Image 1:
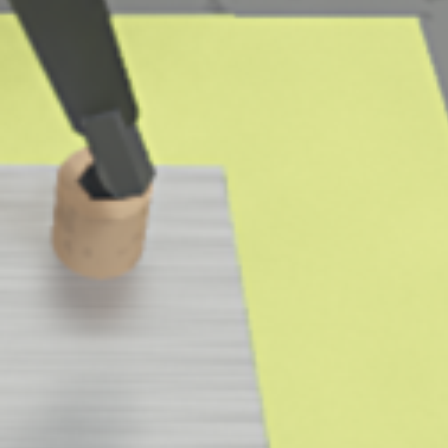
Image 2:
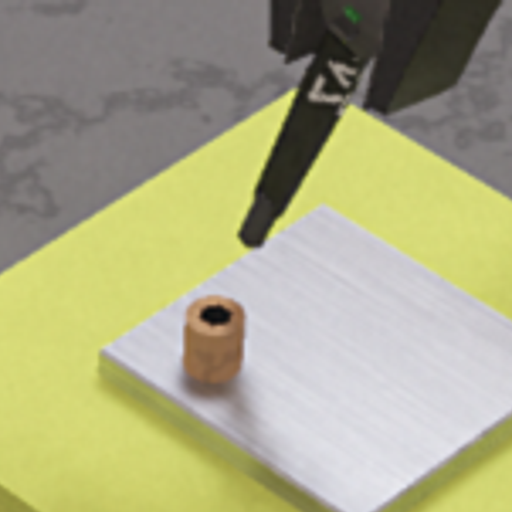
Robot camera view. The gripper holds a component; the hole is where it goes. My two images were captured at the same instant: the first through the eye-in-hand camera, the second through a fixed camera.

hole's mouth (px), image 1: (104, 181)
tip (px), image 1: (130, 180)
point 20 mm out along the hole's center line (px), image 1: (120, 42)
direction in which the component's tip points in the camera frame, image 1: [0.33, 0.70, 0.64]
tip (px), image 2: (251, 237)
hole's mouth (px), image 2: (215, 315)
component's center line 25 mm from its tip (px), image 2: (300, 139)
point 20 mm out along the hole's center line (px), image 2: (222, 215)
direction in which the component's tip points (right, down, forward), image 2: [-0.23, 0.43, 0.87]
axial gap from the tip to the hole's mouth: 0.010 m
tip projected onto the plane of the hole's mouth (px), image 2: (247, 288)
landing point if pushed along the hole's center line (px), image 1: (121, 248)

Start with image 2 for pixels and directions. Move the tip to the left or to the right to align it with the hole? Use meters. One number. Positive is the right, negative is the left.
-0.005

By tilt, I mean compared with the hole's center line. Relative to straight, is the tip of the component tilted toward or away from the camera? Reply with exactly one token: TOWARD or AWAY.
AWAY

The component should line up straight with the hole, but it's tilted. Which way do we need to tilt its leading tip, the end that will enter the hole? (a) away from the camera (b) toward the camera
b

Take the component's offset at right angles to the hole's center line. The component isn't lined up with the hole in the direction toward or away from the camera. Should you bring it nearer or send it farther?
Nearer

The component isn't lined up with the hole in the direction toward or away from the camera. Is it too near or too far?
Too far

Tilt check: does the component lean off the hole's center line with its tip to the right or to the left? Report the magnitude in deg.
15 deg left
